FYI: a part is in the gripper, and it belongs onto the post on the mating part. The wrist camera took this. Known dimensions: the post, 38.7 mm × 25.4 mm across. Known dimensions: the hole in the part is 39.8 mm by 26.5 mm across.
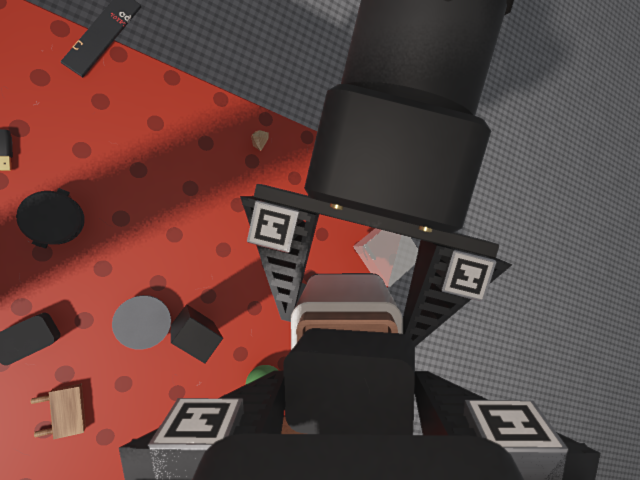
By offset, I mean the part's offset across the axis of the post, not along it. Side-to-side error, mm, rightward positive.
4 mm

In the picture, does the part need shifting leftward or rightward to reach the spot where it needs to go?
It needs shifting leftward.

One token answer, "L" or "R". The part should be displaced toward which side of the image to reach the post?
L

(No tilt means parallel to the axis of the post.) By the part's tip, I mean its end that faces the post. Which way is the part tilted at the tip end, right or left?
Right

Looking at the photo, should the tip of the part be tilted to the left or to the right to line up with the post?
To the left.

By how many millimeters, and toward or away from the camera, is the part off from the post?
4 mm away from the camera.

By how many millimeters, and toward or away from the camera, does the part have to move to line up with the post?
4 mm toward the camera.

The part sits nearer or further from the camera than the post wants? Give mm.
Further, 4 mm.

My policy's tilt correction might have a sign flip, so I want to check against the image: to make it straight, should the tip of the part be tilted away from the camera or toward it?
The tip should be tilted away from the camera.

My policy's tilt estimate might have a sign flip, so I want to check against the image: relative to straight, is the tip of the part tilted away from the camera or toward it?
The tip is tilted toward the camera.

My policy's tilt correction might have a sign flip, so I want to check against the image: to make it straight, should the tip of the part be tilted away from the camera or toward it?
The tip should be tilted away from the camera.
